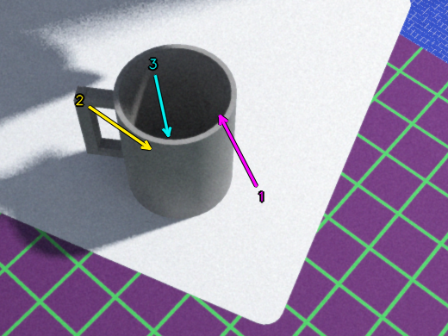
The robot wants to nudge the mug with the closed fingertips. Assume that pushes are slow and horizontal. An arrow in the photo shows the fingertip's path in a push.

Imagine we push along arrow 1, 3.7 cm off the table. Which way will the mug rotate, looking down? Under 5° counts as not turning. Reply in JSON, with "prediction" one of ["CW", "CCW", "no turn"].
{"prediction": "CCW"}
